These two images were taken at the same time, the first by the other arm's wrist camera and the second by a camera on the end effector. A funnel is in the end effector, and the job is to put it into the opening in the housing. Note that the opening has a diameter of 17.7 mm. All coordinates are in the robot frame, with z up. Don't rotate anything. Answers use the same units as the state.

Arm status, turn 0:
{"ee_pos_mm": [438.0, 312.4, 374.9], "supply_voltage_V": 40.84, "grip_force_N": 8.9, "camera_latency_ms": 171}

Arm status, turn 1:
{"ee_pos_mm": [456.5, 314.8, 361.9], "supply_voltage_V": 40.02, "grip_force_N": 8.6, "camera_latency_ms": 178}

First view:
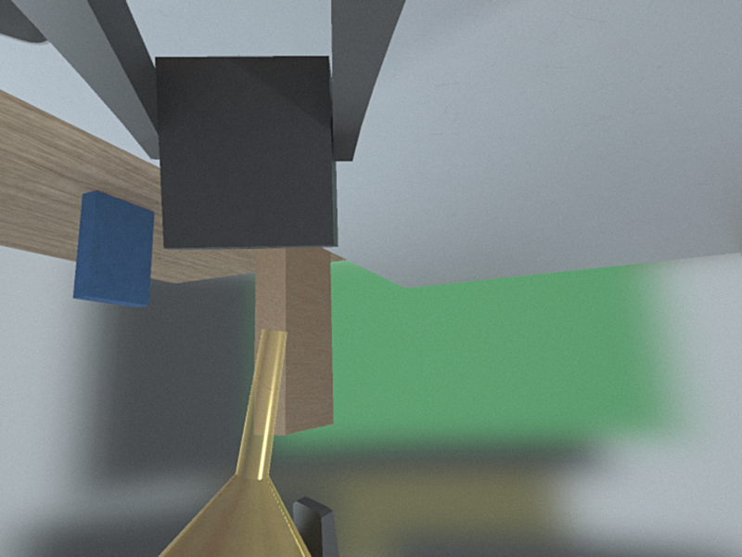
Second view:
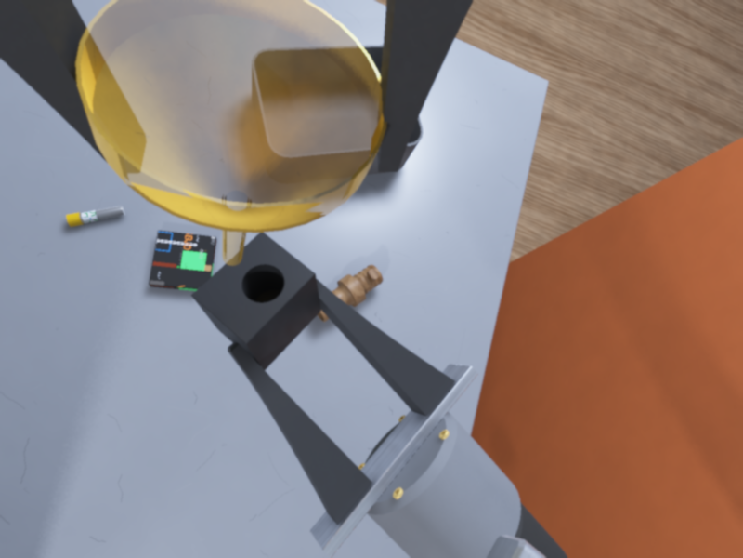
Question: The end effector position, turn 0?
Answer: [438.0, 312.4, 374.9]
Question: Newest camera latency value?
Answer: 178 ms
